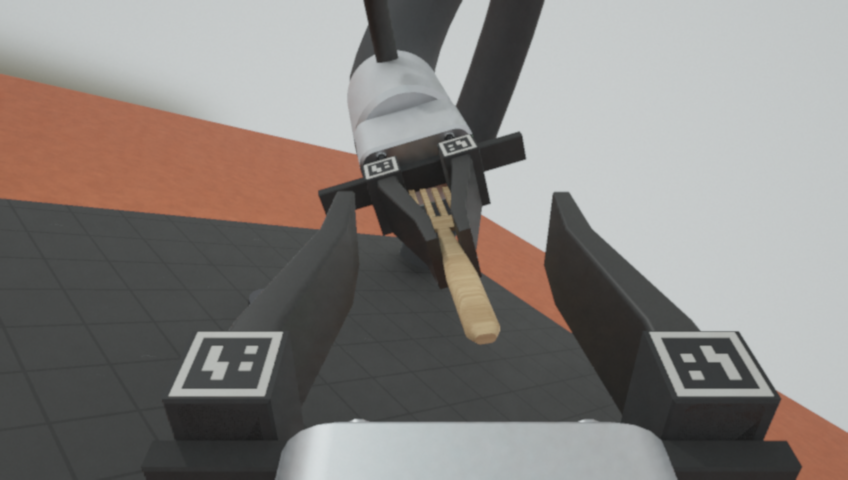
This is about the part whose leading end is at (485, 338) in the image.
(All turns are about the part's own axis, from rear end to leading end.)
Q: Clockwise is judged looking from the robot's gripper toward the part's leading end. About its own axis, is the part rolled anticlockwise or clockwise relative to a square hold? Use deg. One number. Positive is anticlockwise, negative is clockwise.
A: 12
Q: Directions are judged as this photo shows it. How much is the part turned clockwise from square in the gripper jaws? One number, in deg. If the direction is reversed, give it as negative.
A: 12
